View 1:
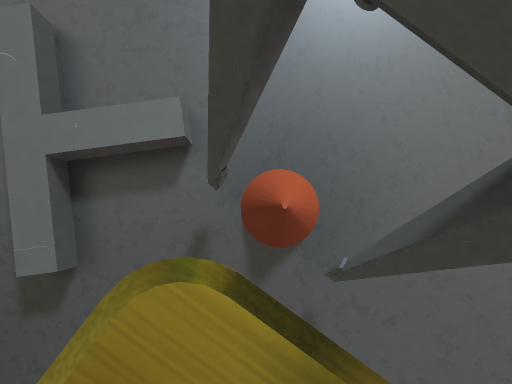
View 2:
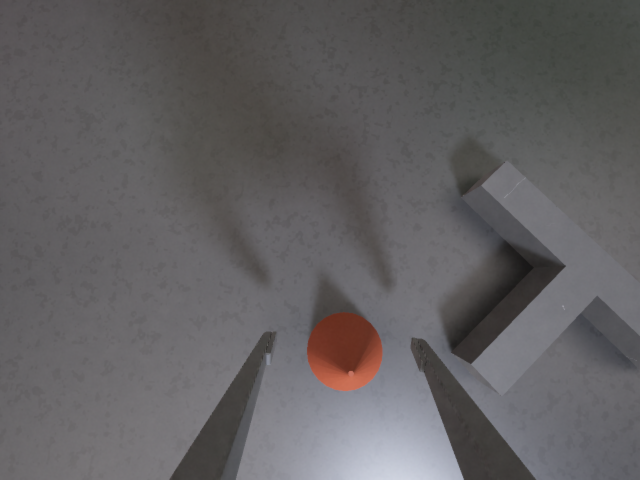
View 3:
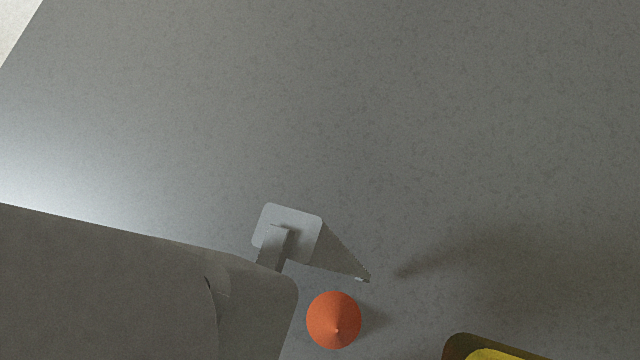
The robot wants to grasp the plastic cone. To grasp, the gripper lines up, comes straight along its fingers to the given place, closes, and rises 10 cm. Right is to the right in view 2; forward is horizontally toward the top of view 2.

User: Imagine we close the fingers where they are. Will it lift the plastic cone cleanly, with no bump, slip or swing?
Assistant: No
